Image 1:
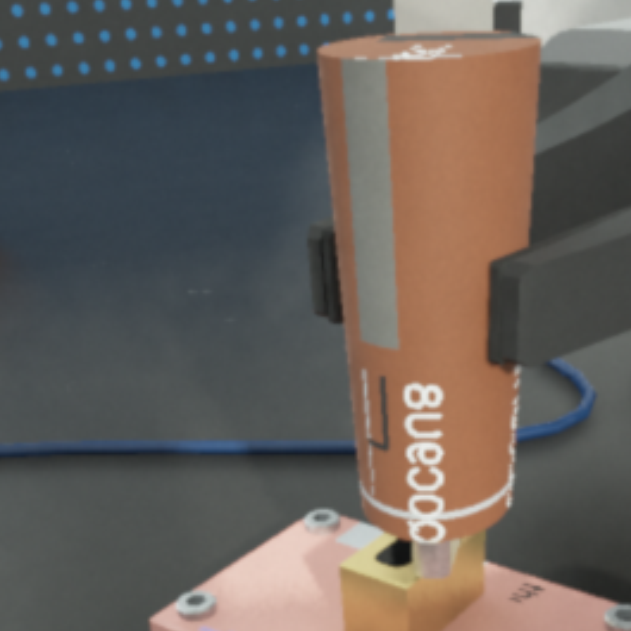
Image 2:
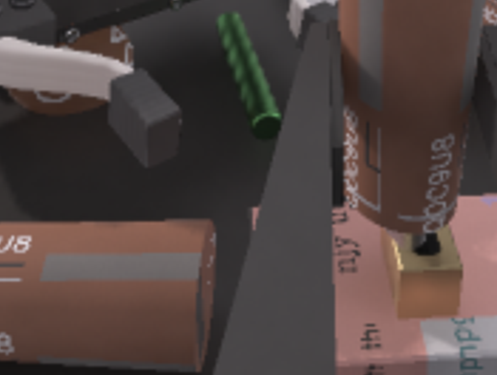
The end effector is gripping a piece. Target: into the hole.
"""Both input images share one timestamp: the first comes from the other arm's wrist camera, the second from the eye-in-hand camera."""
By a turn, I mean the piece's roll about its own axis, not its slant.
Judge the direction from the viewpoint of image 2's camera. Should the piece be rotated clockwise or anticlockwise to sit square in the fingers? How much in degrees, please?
Clockwise, 29 deg
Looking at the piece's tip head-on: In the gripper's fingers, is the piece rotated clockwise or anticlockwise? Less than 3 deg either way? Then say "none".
Clockwise
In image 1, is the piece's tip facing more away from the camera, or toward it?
Away
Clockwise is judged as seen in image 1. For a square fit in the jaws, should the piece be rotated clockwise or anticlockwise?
Clockwise
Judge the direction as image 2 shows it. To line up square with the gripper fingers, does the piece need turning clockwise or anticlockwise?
Clockwise
